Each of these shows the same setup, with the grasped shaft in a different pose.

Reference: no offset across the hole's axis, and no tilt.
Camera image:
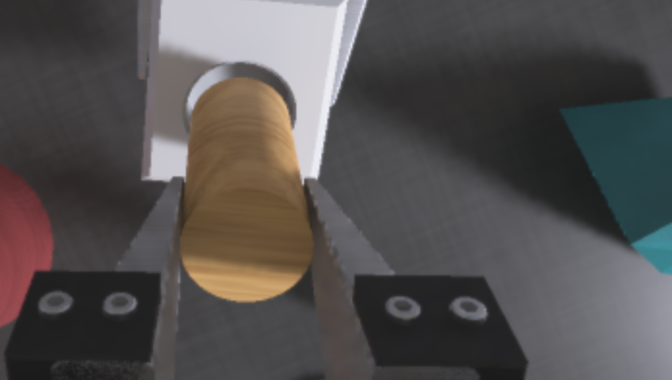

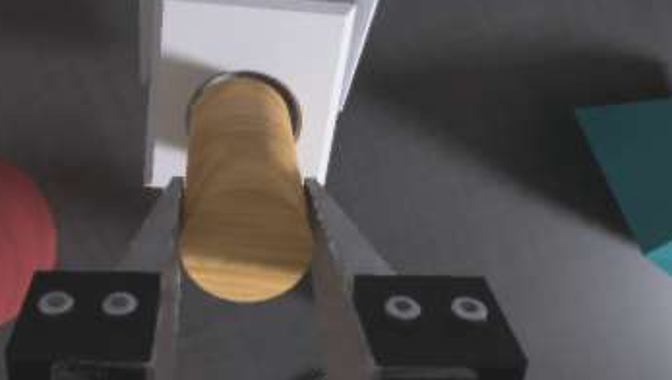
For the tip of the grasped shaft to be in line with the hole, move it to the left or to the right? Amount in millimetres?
Right, 0.9 mm
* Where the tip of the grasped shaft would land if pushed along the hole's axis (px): [239, 122]

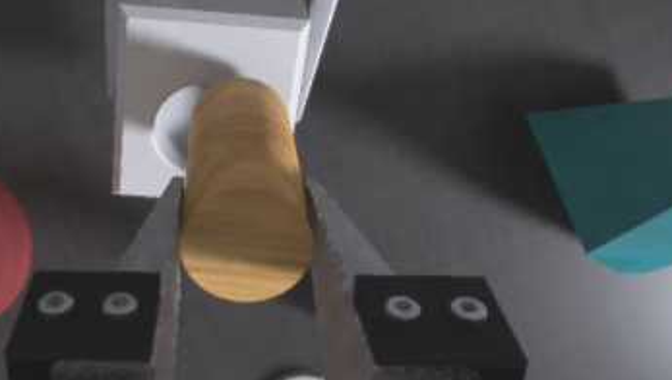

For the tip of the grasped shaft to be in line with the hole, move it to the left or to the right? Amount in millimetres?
Left, 8.8 mm
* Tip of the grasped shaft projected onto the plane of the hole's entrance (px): [238, 109]

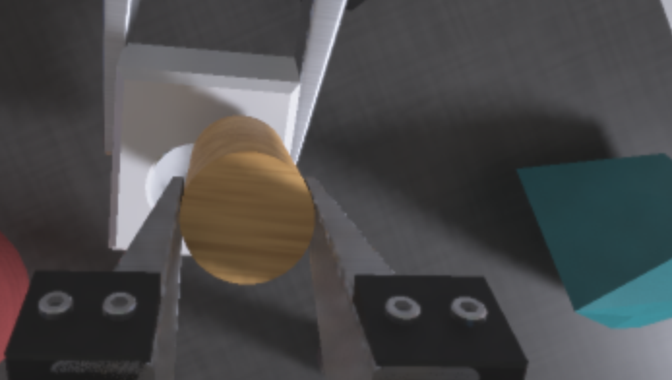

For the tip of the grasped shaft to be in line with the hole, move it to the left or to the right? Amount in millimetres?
Left, 10.3 mm
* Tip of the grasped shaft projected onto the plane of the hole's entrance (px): [238, 148]

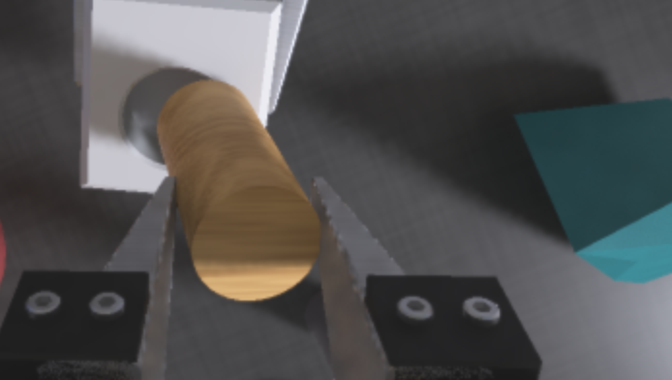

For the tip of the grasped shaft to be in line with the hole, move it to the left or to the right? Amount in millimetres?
Left, 7.9 mm
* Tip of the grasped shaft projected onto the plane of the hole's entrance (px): [206, 121]

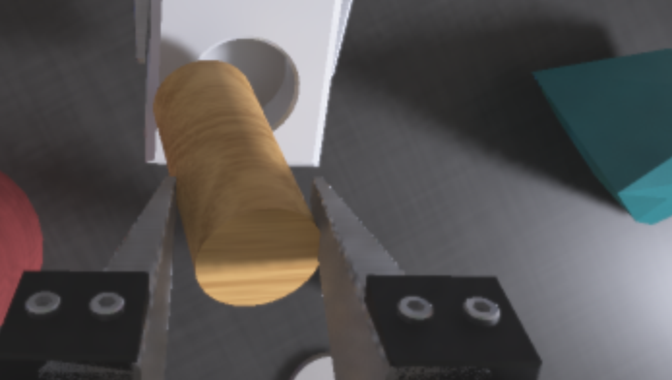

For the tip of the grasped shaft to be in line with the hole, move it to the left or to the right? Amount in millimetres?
Right, 10.8 mm
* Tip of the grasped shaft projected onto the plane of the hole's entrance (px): [200, 90]

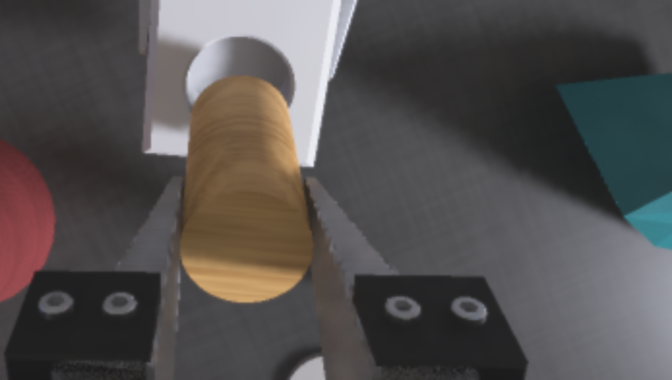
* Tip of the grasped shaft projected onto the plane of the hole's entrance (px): [238, 102]
